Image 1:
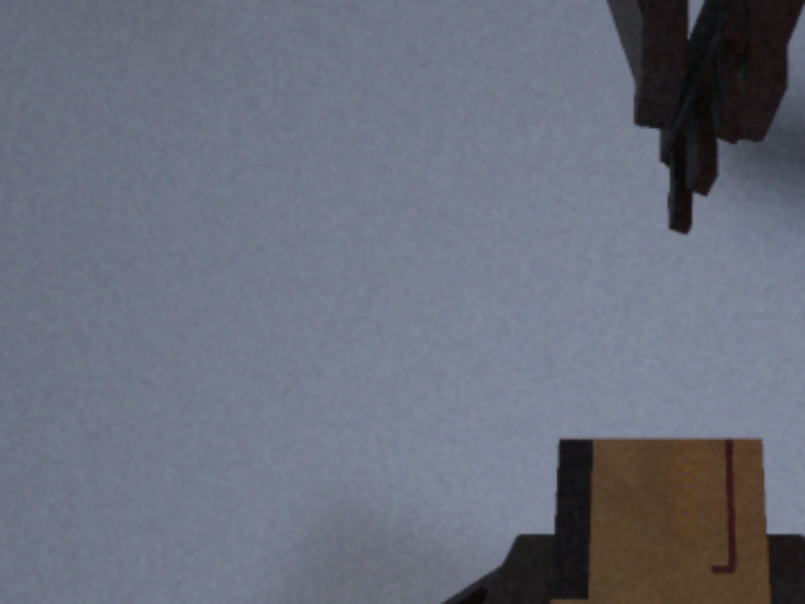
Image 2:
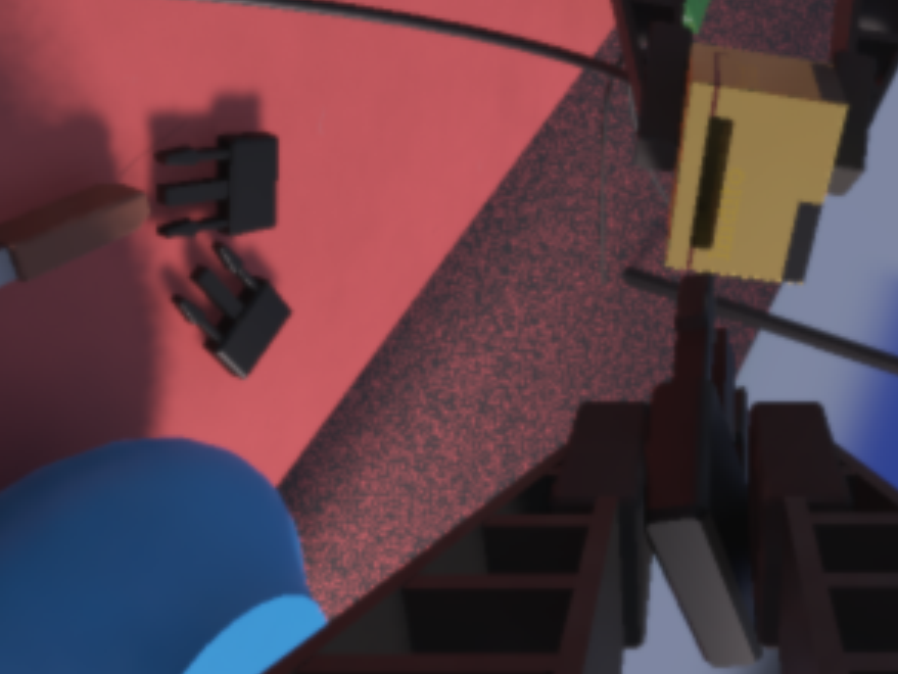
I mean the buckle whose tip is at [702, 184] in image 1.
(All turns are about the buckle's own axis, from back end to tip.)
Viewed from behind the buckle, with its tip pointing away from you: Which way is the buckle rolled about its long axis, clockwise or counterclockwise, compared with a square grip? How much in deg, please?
14° counterclockwise
